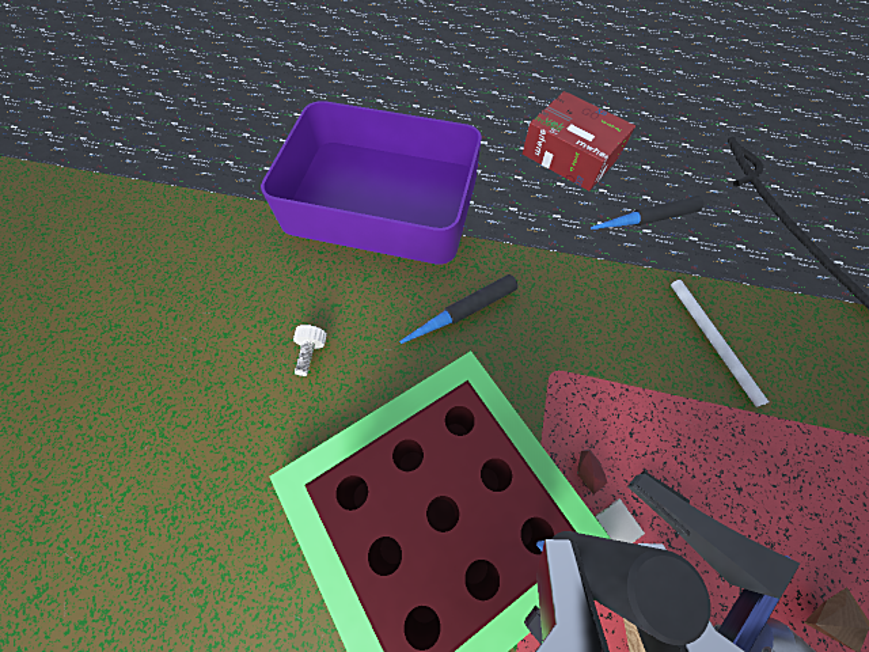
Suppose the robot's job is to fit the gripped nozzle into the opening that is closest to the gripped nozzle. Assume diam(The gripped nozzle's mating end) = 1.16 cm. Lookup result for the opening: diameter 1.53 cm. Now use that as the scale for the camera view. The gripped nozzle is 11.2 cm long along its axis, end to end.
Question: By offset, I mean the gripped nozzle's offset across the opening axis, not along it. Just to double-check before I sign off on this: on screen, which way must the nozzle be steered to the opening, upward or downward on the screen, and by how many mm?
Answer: Upward, 3 mm
